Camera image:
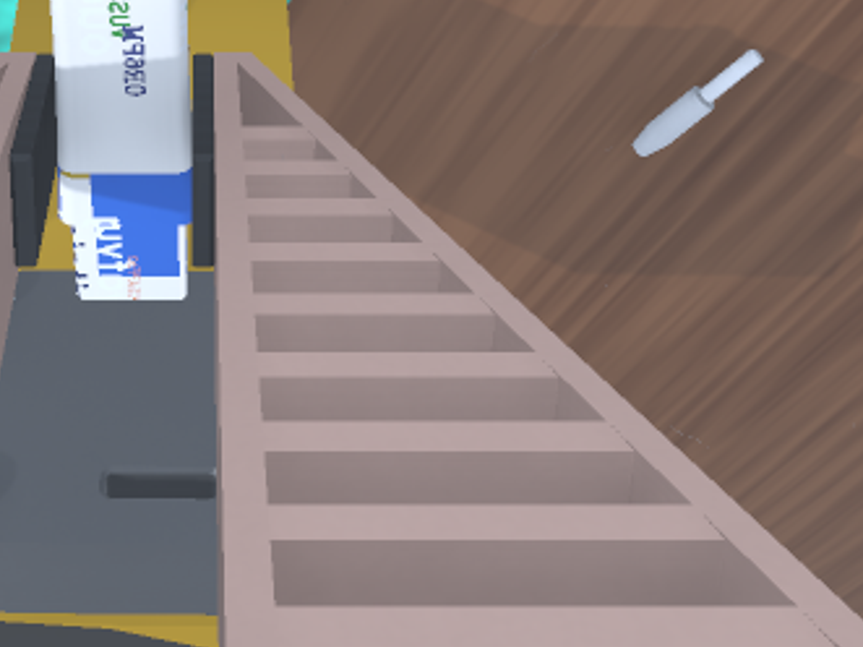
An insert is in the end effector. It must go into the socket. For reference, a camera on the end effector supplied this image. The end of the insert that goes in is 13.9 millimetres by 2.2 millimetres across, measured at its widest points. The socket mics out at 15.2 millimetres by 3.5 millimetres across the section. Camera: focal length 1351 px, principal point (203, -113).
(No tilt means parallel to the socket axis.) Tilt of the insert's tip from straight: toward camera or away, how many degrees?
Toward, 2°

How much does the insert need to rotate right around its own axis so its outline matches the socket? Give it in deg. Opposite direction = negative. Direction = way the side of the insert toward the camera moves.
0

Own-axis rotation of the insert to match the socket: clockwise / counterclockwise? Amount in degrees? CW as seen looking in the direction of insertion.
0°

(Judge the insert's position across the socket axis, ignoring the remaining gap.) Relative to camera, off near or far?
Far

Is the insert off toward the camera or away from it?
away

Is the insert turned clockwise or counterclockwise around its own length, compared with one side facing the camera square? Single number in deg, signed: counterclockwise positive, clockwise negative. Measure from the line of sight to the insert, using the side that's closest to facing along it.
-5

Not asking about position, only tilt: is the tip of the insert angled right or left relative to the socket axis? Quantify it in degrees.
Right, 1°
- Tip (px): (132, 293)
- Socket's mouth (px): (161, 483)
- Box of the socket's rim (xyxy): [104, 470, 217, 496]
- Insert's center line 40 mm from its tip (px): (121, 55)
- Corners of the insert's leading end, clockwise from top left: (81, 286), (184, 286), (184, 299), (79, 299)
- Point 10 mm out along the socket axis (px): (161, 441)
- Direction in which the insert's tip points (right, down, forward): [0.00, 0.82, 0.57]
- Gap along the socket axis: 28.8 mm
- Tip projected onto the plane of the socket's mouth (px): (135, 422)
